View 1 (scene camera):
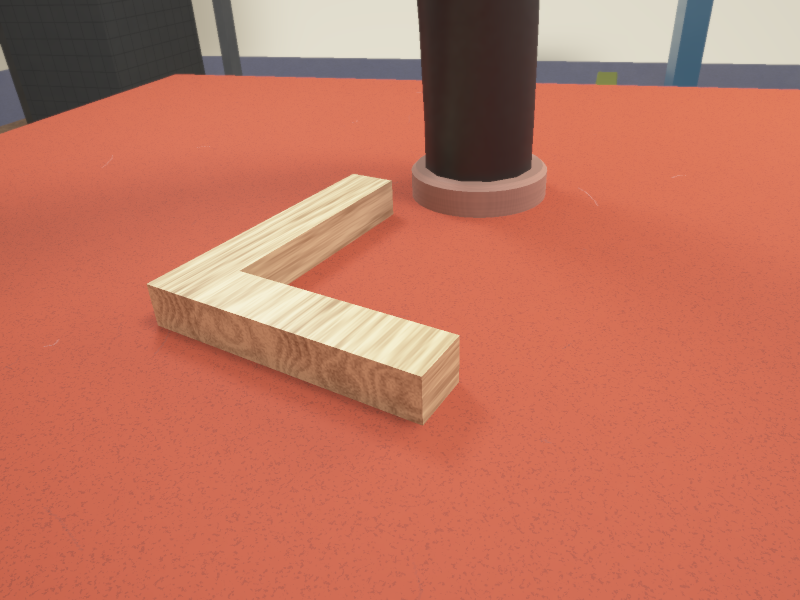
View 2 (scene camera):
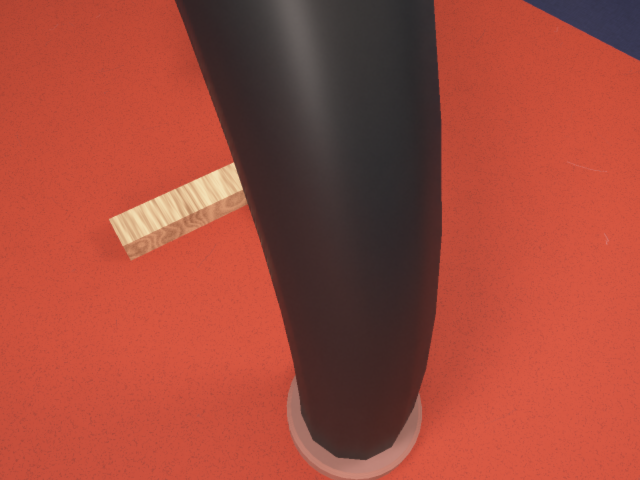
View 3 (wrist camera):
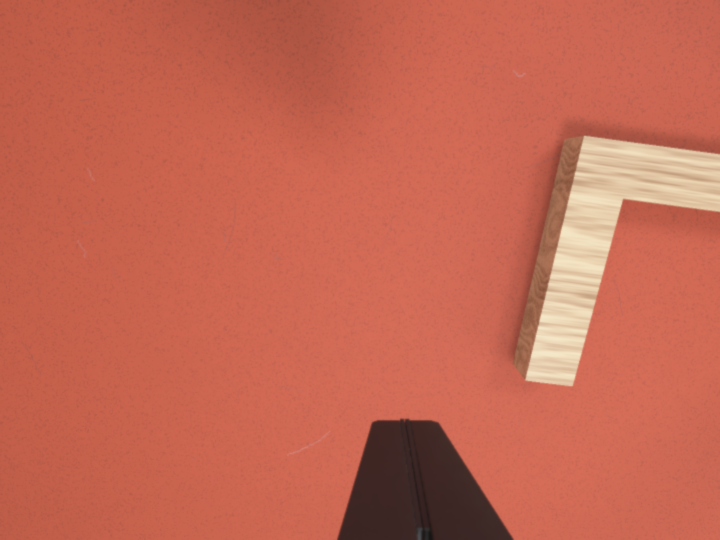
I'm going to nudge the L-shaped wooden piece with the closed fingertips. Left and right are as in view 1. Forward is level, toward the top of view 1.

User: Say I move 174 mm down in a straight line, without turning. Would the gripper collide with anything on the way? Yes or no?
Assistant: Yes
